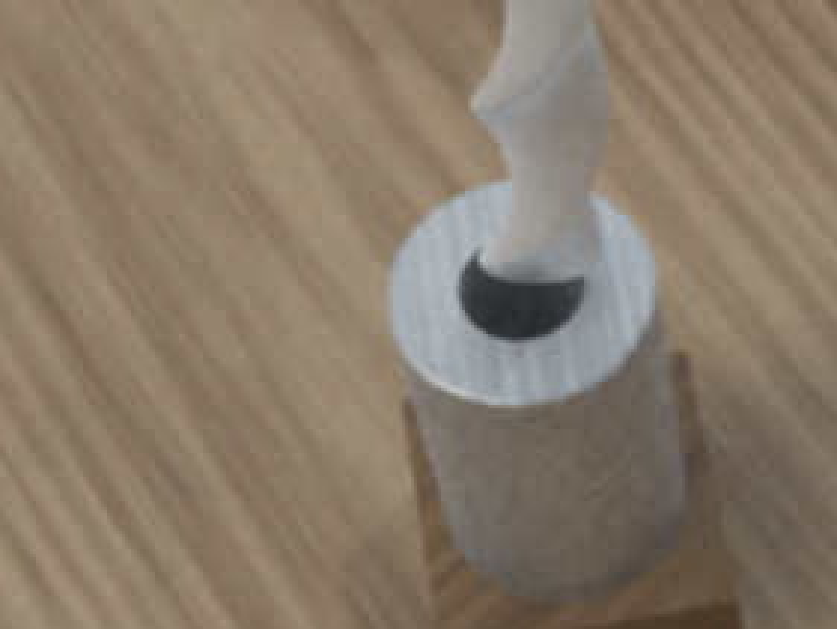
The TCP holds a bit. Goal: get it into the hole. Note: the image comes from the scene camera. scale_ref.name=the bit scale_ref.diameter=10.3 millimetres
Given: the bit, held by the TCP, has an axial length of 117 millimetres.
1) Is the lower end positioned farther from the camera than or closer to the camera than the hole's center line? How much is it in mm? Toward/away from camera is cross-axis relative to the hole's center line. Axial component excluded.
0.2 mm farther

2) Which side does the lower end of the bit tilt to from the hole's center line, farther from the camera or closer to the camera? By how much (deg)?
10° farther

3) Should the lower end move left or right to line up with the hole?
Left

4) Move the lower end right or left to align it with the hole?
Left

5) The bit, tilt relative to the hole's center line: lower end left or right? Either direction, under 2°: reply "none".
Left

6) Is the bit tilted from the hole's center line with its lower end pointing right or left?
Left

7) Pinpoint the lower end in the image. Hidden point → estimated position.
(540, 257)

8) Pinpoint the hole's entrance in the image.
(521, 287)

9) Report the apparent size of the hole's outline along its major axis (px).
127

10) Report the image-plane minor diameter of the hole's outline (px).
106

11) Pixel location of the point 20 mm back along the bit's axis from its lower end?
(540, 140)

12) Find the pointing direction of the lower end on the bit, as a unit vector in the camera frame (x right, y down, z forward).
[-0.10, 0.29, 0.95]

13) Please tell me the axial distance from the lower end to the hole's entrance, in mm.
3.3
